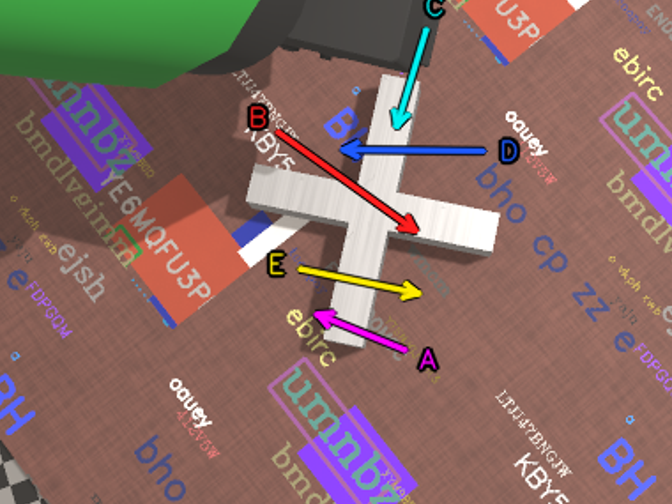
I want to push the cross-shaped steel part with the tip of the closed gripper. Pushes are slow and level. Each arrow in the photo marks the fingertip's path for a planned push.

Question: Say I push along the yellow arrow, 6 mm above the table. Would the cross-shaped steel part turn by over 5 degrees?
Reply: Yes
